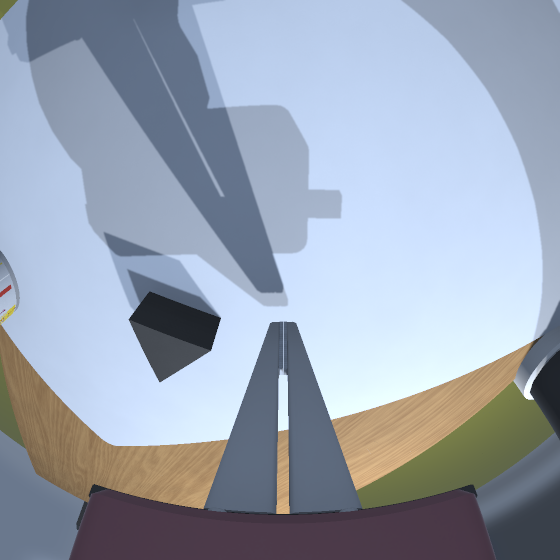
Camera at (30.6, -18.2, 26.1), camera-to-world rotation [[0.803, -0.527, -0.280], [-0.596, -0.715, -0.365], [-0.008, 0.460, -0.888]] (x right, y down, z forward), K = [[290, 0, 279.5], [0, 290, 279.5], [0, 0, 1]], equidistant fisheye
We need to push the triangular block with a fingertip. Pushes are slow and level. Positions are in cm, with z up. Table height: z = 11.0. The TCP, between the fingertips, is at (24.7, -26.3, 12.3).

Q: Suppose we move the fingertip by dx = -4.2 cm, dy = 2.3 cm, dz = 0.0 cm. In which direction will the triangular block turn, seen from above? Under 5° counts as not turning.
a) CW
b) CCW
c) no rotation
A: c
